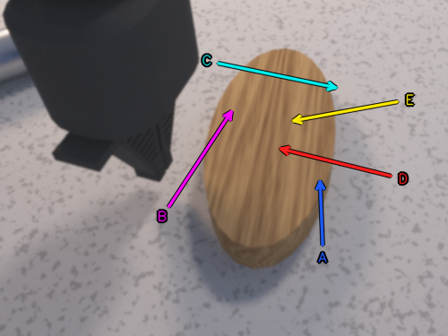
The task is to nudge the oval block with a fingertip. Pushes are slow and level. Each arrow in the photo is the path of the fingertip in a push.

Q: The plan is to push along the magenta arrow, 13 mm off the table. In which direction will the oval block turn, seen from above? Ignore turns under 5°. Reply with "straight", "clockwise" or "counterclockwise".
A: clockwise
